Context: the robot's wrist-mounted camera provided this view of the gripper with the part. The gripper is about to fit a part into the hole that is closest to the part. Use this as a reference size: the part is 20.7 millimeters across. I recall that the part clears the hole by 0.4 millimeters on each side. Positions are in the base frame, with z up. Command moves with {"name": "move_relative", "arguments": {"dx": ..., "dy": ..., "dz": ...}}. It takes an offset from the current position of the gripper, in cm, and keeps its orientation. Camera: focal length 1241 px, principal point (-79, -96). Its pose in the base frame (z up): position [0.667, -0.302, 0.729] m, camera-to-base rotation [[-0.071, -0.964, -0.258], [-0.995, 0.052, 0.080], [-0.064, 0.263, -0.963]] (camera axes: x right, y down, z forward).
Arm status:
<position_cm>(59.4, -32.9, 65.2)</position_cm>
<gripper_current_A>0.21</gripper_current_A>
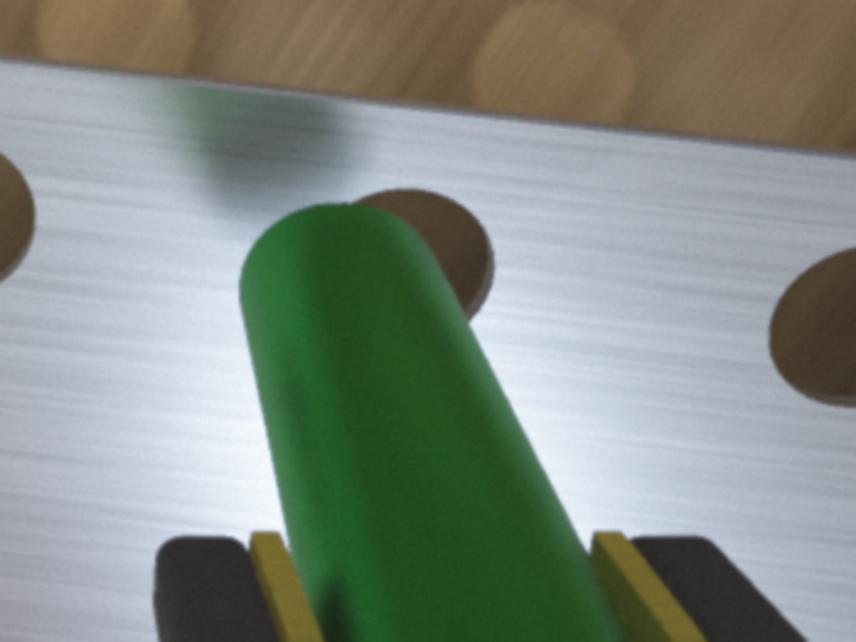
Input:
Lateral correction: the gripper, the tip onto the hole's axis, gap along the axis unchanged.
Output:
{"name": "move_relative", "arguments": {"dx": -0.6, "dy": -1.0, "dz": 0.0}}
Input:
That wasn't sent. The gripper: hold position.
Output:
{"name": "move_relative", "arguments": {"dx": 0.0, "dy": 0.0, "dz": 0.0}}
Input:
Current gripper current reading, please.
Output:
0.21 A
